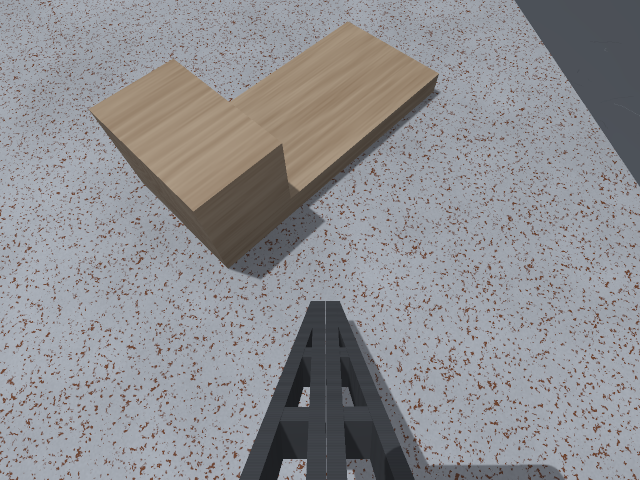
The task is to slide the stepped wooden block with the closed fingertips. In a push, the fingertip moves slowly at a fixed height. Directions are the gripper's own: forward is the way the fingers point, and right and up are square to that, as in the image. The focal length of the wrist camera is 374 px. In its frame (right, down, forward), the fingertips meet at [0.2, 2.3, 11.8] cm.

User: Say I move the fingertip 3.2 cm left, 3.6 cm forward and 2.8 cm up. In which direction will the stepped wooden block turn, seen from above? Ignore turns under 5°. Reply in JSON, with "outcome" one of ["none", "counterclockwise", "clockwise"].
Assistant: {"outcome": "clockwise"}
